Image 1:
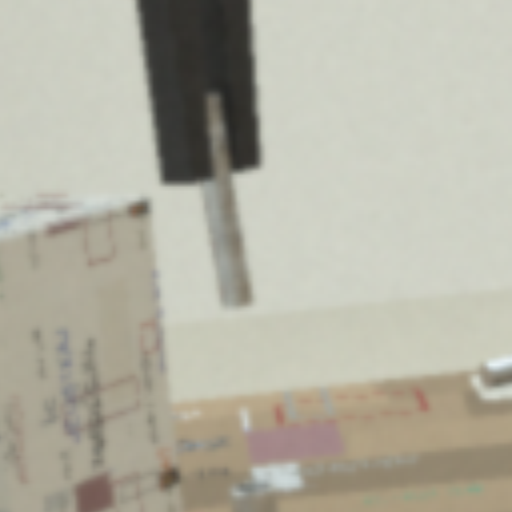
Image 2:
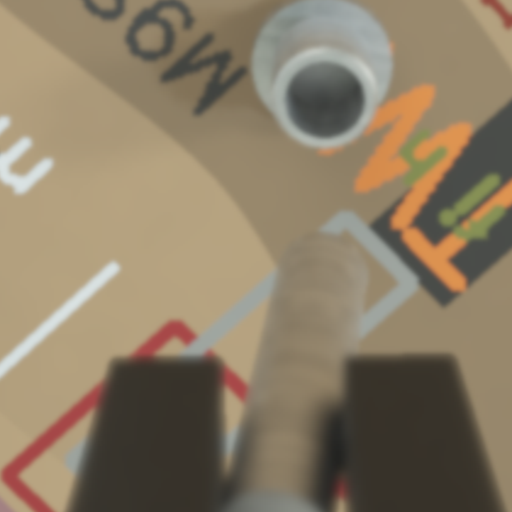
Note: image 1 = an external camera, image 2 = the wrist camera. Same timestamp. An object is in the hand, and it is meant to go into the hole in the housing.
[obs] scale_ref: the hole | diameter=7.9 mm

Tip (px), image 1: (238, 304)
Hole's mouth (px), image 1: (253, 486)
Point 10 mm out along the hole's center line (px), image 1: (248, 442)
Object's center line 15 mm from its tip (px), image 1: (226, 237)
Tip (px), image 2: (322, 274)
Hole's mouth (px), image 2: (324, 100)
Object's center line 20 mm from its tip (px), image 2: (303, 374)
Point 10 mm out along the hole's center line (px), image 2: (327, 131)
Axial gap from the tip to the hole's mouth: 41 mm
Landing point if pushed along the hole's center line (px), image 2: (312, 119)
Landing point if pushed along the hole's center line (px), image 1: (256, 488)
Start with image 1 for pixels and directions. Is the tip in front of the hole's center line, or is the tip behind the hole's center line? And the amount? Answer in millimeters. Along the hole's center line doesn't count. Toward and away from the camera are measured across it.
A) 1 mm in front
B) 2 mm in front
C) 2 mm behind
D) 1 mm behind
B
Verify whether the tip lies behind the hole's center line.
No
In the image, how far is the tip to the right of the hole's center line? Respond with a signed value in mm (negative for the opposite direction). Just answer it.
+1
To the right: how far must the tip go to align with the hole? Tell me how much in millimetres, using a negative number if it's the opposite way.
-1
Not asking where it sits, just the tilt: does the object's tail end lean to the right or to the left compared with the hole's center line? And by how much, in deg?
Left, 4°
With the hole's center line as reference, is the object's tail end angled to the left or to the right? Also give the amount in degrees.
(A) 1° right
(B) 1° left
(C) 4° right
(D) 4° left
D
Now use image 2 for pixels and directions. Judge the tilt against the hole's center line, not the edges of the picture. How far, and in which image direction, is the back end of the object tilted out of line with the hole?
5° to the left
